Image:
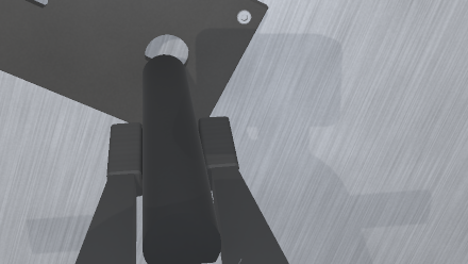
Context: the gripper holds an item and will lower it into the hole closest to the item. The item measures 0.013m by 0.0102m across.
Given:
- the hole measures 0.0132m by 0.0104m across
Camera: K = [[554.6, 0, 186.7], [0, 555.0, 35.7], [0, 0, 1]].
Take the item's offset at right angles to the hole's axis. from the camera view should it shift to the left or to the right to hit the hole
to the right
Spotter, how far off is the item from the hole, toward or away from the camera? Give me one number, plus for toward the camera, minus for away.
-5 mm
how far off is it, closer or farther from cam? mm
farther, 5 mm
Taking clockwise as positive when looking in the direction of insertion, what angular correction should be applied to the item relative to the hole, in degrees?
29°
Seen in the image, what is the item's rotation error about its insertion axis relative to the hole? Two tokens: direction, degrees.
anticlockwise 29
